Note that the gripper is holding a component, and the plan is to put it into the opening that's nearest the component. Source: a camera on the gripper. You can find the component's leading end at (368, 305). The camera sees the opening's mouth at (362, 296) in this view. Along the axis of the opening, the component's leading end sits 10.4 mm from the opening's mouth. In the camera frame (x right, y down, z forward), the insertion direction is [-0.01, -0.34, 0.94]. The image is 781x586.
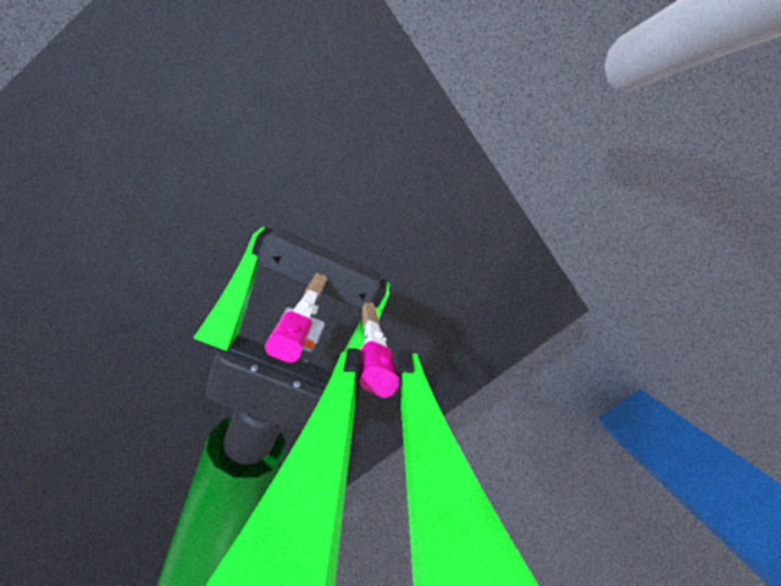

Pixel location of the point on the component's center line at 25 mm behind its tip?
(370, 318)
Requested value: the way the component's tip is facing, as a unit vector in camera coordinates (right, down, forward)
[-0.10, -0.24, 0.97]
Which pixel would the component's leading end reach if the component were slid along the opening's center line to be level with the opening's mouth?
(369, 299)
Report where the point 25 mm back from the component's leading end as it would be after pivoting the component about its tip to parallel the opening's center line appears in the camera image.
(366, 323)
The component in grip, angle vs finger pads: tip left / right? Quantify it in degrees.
5 degrees left
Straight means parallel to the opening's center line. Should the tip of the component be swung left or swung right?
It should be swung right.
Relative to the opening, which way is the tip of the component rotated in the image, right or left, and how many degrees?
Left, 4 degrees
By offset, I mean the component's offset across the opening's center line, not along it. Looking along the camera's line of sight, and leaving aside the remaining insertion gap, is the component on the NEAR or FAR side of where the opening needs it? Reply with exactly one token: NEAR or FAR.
FAR
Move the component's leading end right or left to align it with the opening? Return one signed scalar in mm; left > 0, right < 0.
4.5
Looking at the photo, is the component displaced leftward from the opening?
No
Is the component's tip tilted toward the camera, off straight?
No.
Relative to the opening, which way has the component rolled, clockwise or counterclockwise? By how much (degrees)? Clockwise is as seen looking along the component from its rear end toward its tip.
Can't tell exactly from this view: probably between 28 degrees clockwise and 9 degrees counterclockwise. I'd look again from closer, or from another side.
